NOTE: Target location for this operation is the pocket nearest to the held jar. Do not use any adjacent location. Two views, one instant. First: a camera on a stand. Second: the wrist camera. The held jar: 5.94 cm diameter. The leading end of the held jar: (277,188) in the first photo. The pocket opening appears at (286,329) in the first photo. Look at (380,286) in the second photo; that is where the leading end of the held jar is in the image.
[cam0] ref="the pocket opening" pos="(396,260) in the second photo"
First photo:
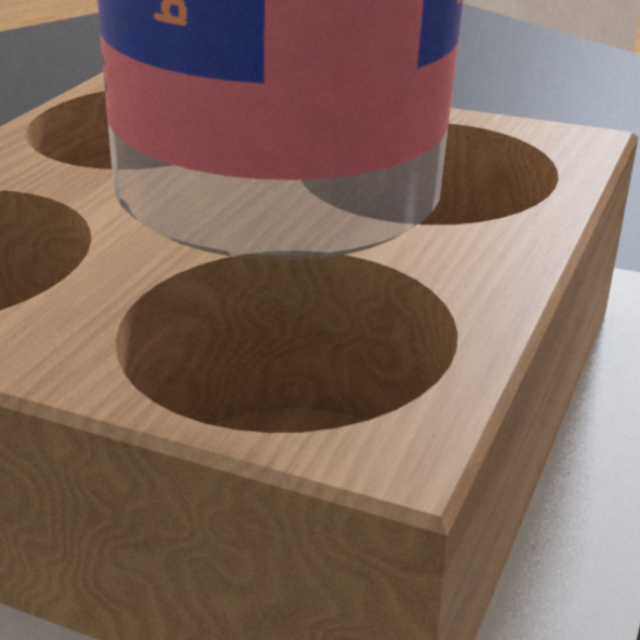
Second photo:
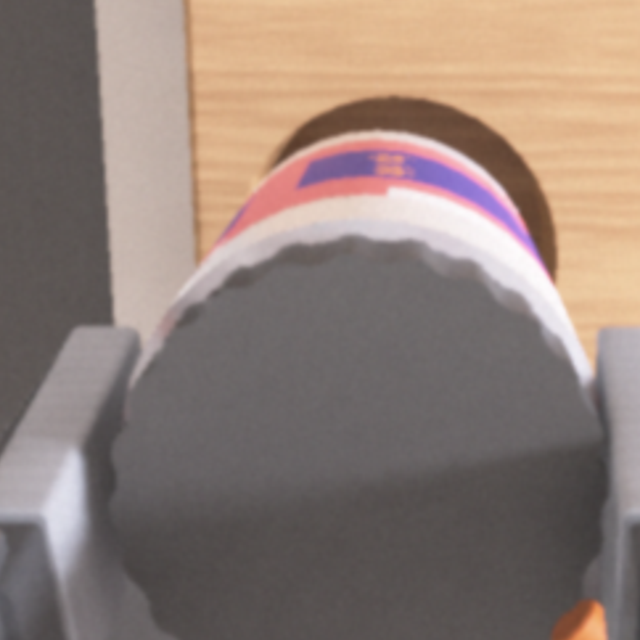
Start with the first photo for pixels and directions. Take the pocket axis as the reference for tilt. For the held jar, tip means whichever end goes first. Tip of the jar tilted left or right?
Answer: Left
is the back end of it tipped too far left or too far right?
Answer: right
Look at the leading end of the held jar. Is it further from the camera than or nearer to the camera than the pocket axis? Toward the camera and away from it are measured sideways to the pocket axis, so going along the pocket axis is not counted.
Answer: Nearer
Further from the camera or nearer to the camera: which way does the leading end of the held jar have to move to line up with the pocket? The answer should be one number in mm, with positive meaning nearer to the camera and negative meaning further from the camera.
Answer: -2.2
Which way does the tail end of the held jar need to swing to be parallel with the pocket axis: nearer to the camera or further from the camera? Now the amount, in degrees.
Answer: 0°
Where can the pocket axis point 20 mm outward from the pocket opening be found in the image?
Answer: (284,240)
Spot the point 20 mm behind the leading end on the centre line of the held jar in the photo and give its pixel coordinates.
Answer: (279,81)
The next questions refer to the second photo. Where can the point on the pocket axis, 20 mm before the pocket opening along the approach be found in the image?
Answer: (394,276)
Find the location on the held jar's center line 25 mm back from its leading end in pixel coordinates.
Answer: (377,318)
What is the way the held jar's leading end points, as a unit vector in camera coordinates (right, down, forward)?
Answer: [-0.07, -0.26, 0.96]
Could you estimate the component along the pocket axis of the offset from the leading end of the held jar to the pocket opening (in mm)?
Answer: 31.7
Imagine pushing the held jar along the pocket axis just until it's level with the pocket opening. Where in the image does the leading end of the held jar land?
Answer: (385,260)
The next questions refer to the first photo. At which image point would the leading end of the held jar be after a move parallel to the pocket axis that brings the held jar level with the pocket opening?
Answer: (281,335)
